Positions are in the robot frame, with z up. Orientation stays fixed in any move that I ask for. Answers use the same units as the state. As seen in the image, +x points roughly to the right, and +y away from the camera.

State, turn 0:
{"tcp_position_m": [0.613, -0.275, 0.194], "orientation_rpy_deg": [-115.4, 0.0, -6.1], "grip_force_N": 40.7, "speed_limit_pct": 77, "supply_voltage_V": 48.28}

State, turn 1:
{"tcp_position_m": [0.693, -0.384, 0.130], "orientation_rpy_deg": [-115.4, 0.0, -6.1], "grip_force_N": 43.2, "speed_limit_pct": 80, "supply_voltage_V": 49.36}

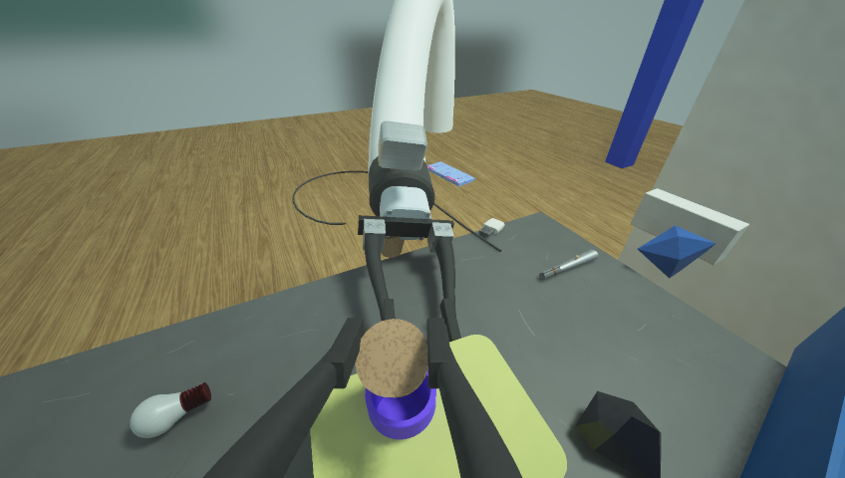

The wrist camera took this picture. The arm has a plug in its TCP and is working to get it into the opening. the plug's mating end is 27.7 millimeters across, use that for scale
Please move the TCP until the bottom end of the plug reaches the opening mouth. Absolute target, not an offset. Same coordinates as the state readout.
[0.692, -0.389, 0.119]
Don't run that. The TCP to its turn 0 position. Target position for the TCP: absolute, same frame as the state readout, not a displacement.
[0.613, -0.275, 0.194]
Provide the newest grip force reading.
43.2 N
